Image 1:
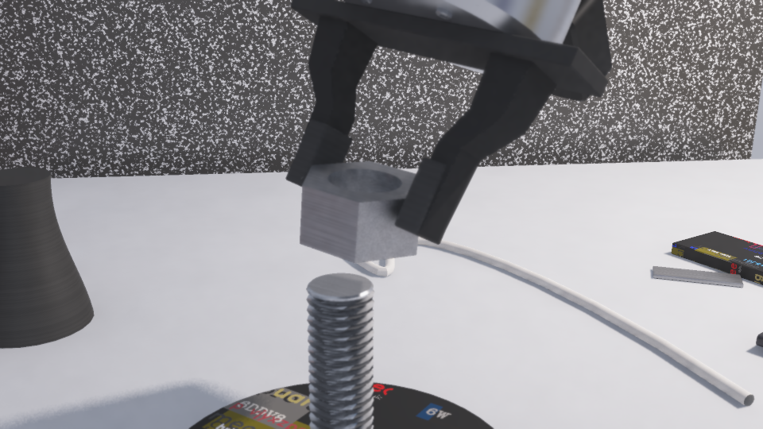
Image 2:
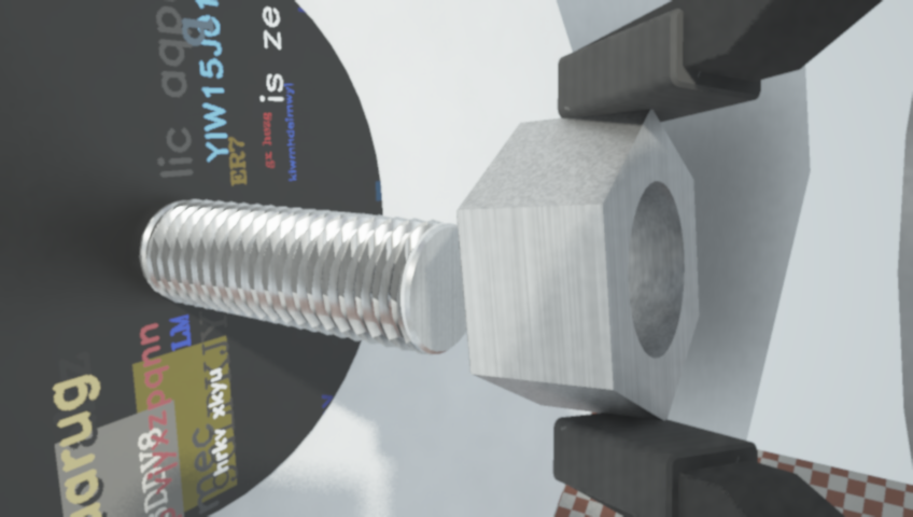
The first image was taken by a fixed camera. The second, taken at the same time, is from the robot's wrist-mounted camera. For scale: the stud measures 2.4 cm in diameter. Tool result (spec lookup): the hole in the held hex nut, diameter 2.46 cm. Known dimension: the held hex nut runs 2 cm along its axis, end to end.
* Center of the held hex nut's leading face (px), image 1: (360, 237)
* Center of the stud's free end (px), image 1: (340, 284)
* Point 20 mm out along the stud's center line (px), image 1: (339, 229)
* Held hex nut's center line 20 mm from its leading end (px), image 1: (364, 181)
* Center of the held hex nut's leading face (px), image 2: (528, 267)
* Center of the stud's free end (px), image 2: (447, 289)
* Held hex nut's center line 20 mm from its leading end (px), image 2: (656, 269)
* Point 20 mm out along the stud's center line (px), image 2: (551, 304)
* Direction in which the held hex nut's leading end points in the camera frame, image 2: [-0.83, -0.01, 0.55]
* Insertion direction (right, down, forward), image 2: [-0.83, -0.10, 0.55]
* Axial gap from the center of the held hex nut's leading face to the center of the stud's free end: 17.6 mm
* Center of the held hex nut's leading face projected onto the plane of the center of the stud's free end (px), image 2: (436, 256)
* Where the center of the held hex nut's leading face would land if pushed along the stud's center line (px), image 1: (360, 285)
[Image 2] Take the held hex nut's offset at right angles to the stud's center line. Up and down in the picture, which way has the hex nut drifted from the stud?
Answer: Up
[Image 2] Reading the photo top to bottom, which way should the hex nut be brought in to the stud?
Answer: Toward the bottom
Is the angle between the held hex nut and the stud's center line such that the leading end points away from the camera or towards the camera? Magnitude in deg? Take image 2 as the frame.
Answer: Away, 1 deg
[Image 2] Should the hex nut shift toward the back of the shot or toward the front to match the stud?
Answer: Toward the back
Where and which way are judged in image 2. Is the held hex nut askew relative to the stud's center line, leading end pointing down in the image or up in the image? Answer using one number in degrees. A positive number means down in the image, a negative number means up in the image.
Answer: 5
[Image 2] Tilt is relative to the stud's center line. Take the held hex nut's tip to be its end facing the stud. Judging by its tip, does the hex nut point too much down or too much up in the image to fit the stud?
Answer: down
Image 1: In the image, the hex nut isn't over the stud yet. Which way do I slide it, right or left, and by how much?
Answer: Left, 7.0 mm
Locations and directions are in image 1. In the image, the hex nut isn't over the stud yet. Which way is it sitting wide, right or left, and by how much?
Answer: Right, 7.0 mm
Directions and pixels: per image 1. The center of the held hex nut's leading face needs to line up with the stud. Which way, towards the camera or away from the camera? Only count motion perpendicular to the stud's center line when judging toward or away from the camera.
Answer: Away
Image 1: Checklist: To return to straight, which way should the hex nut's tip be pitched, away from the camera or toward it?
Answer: The tip should be pitched 4° toward the camera.
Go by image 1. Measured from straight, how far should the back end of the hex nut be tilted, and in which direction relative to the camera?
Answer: 4°, away from the camera
